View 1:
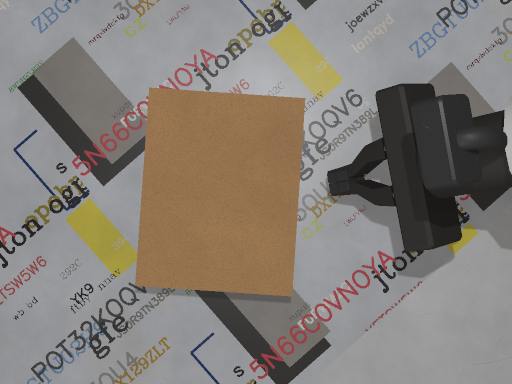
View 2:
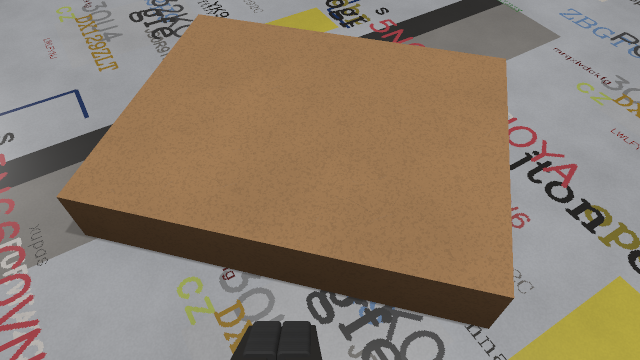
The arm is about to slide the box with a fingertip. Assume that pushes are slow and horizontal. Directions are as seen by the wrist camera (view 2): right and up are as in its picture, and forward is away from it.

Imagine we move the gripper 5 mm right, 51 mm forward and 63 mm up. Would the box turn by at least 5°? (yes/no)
no

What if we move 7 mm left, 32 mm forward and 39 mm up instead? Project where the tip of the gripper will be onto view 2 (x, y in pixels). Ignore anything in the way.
(271, 216)

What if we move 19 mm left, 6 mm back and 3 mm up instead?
(213, 352)

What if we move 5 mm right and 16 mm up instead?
(299, 304)
